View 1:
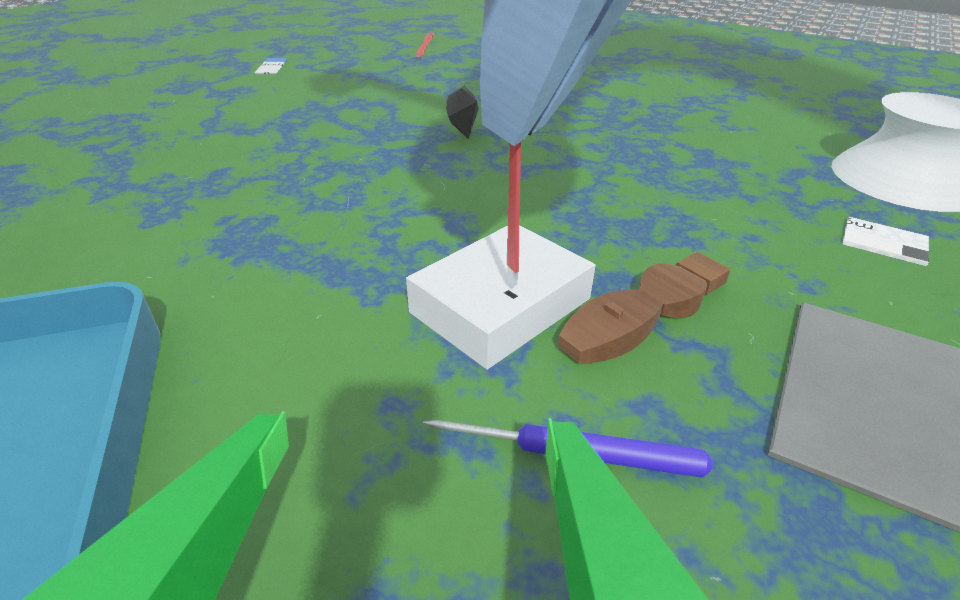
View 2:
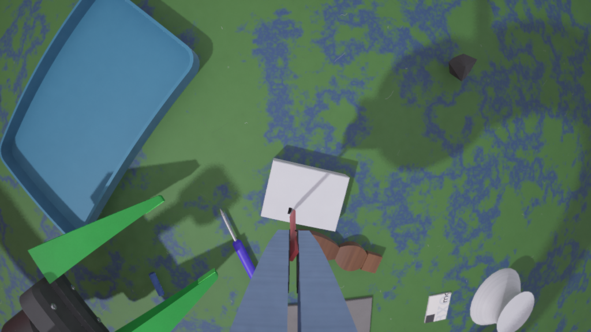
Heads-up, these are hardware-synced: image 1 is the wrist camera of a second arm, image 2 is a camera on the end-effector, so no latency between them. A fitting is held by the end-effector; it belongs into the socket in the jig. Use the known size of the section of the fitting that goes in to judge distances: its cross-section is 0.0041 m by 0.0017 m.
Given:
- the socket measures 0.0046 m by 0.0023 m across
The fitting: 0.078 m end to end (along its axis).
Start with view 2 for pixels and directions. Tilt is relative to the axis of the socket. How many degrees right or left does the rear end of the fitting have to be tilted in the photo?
2° right.

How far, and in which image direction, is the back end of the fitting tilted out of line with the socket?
2° to the left

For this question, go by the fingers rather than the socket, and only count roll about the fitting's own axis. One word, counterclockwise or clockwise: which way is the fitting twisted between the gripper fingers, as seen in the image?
clockwise

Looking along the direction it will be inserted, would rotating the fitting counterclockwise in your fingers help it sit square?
Yes

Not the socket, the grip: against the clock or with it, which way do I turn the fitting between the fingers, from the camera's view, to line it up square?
against

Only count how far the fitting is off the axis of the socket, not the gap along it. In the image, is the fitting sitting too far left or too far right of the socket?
Right
